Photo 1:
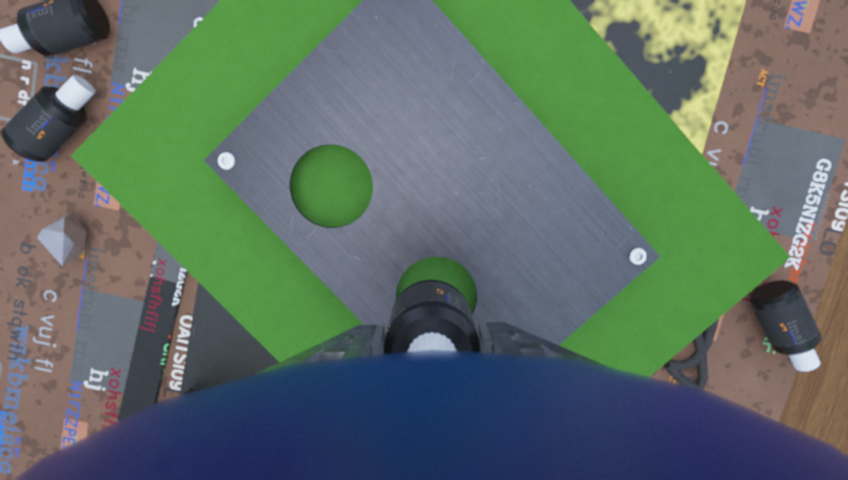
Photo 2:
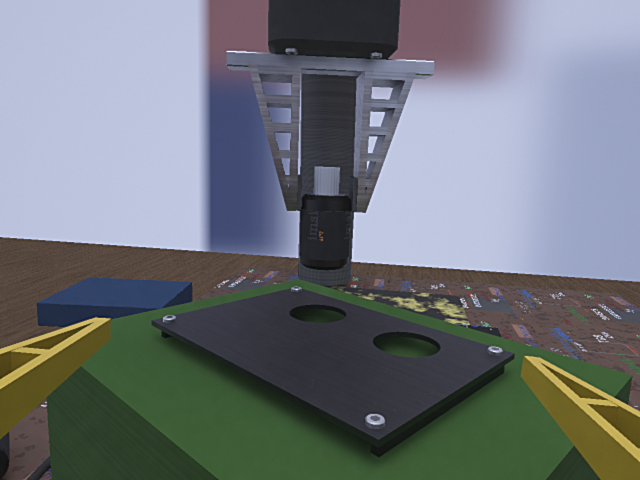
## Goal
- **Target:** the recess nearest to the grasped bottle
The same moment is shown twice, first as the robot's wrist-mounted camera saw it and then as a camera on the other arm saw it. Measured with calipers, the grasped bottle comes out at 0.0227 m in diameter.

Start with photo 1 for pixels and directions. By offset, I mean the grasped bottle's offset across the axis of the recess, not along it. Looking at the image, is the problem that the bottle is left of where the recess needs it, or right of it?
It's left of it.

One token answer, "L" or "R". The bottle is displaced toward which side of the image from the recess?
L
